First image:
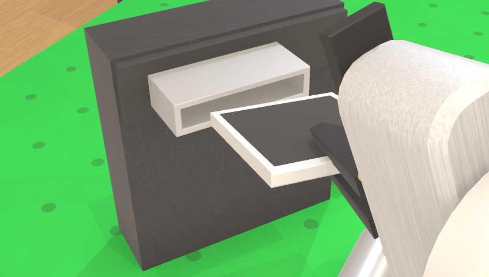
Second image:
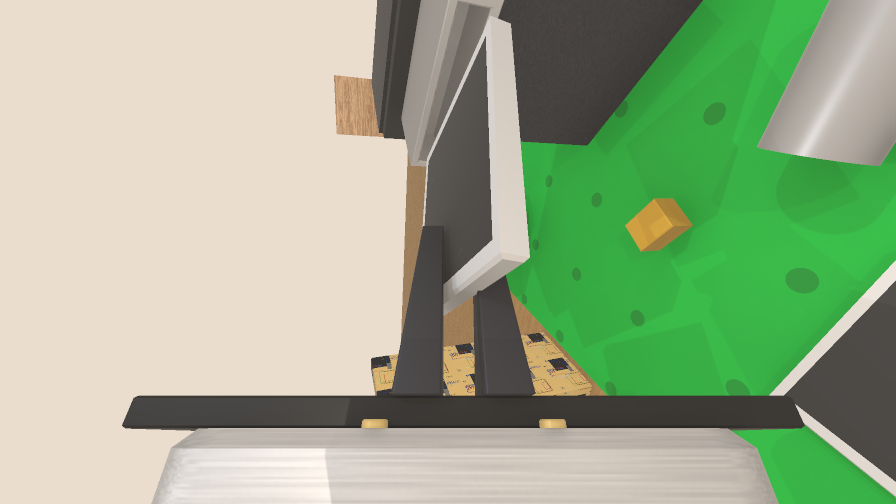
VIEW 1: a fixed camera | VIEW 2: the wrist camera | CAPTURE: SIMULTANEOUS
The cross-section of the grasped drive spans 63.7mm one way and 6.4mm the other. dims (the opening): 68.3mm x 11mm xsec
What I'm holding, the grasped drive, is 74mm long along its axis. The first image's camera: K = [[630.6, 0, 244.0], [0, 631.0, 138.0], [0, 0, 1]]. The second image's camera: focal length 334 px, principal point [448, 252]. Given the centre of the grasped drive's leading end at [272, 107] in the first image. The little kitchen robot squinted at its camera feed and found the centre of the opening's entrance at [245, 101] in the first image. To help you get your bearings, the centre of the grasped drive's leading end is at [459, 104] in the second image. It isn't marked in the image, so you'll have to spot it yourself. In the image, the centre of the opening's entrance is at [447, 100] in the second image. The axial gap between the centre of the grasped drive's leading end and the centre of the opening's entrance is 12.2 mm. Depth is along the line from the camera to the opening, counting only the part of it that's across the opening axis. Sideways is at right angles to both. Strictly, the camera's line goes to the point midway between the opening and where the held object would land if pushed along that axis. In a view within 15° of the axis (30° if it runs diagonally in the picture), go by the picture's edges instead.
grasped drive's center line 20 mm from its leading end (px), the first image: [289, 120]
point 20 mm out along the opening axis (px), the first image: [266, 119]
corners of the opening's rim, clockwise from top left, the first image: [181, 109], [304, 74], [304, 93], [183, 129]
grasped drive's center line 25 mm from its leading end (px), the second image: [458, 159]
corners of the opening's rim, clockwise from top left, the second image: [459, 3], [491, 9], [440, 162], [418, 161]
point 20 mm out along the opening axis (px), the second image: [458, 136]
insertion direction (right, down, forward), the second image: [-0.20, -0.87, 0.45]
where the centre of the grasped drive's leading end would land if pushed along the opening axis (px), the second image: [452, 82]
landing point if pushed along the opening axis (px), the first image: [259, 96]

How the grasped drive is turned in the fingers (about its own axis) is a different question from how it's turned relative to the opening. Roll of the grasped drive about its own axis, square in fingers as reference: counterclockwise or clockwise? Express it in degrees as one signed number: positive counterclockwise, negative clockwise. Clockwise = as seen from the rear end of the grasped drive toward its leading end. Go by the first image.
-19

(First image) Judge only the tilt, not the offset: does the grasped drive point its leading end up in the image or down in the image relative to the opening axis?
down

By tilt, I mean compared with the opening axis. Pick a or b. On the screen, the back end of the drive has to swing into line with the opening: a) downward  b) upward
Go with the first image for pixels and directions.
a

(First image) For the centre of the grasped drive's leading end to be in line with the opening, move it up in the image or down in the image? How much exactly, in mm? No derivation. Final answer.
down, 6.3 mm

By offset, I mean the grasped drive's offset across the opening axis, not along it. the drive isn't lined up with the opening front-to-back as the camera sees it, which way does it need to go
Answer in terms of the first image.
forward, toward the camera

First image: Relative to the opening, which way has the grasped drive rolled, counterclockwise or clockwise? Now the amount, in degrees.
clockwise, 4°

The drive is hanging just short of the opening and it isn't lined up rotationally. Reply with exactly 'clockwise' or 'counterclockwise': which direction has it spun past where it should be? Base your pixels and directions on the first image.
clockwise

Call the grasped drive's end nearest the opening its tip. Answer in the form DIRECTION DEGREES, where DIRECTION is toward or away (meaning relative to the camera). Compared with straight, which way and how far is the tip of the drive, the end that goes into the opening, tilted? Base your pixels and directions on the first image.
away 13

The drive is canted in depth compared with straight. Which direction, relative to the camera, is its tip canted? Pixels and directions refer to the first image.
Away from the camera

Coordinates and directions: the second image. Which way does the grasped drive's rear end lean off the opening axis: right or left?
left
